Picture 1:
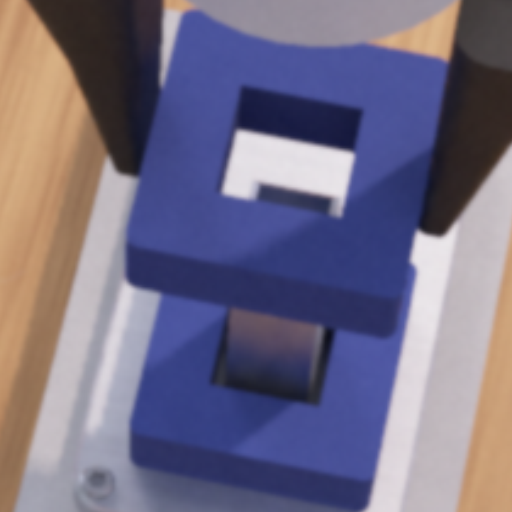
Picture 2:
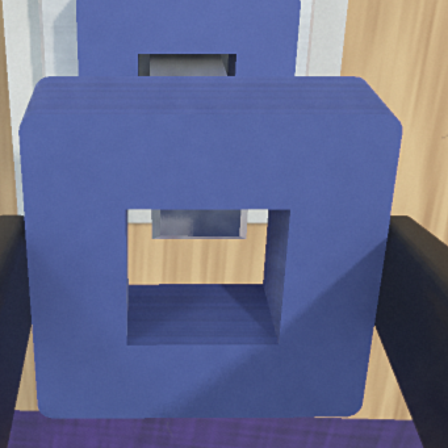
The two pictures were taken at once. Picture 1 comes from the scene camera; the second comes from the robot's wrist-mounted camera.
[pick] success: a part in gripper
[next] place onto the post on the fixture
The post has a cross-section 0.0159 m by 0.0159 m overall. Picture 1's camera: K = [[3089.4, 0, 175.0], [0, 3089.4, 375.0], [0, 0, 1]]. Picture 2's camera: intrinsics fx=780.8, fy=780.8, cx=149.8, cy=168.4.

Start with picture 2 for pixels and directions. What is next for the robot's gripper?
It's lined up and straight, so slide it straight on.
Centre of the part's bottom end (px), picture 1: (285, 194)
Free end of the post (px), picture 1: (288, 223)
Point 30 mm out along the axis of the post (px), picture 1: (297, 138)
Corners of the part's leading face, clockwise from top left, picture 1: (180, 53), (443, 105), (394, 342), (121, 286)
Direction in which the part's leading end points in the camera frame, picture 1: [-0.02, 0.43, 0.90]
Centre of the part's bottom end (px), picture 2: (197, 224)
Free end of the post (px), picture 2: (201, 200)
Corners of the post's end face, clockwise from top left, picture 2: (160, 163), (243, 163), (239, 236), (159, 236)
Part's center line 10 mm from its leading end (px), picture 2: (202, 258)
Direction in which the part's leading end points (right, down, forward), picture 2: [-0.01, -0.41, 0.91]
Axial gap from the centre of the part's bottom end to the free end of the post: 9.2 mm
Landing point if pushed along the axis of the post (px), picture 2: (194, 197)
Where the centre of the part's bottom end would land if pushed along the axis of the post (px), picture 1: (282, 219)
